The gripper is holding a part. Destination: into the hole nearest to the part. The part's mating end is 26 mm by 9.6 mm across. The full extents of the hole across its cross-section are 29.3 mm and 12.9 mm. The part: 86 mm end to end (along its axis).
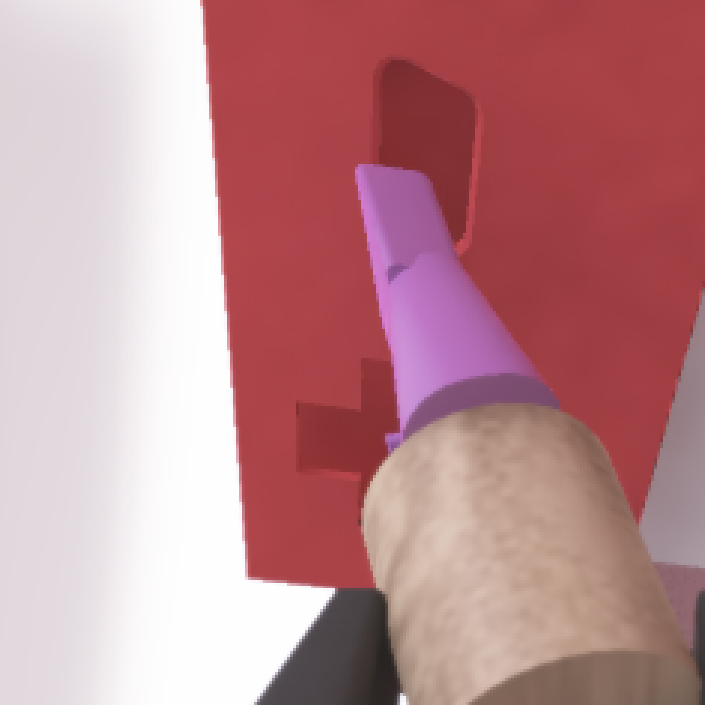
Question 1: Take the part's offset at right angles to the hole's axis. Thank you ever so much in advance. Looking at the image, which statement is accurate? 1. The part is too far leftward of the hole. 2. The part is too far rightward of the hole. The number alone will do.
1
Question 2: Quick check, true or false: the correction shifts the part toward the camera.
True
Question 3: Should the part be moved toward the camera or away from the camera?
toward the camera
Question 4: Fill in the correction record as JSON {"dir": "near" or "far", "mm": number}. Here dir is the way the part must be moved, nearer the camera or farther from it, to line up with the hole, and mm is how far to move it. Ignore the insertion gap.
{"dir": "near", "mm": 6.0}
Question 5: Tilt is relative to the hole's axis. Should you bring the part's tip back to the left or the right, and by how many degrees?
The right, 17°
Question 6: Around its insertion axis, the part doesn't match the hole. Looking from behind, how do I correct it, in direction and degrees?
Clockwise by 10°
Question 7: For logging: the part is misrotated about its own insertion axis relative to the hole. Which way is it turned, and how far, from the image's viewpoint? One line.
counterclockwise 10 degrees
